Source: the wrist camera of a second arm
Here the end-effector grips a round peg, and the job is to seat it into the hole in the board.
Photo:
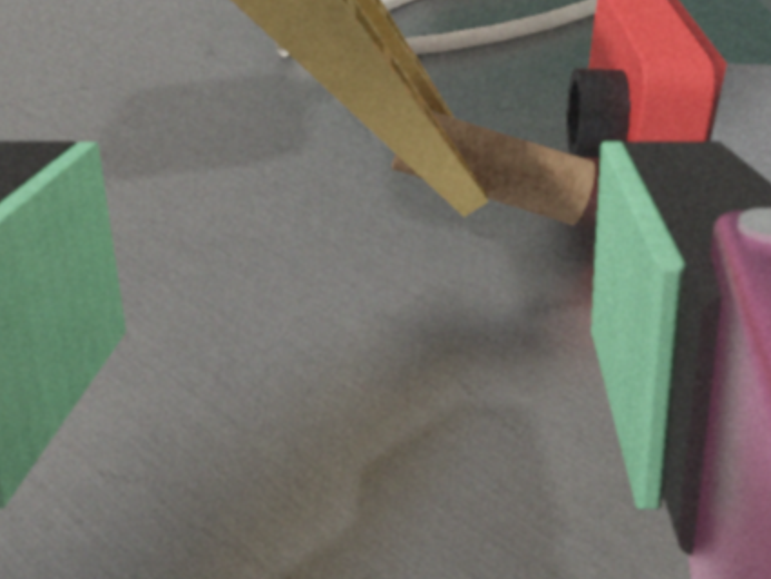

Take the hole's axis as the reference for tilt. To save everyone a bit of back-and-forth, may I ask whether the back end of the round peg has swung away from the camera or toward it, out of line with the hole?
Toward

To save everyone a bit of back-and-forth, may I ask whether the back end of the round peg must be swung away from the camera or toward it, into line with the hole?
Away

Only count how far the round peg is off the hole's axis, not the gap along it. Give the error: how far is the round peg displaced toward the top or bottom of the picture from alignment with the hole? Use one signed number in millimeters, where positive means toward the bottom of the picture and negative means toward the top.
+16.0 mm

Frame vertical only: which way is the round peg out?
Toward the bottom

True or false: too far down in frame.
True

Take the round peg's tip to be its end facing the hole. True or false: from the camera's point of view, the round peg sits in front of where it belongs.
True

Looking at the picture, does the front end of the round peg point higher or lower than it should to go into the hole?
lower

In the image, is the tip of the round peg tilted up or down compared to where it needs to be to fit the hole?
down

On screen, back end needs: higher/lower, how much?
Lower, 16°
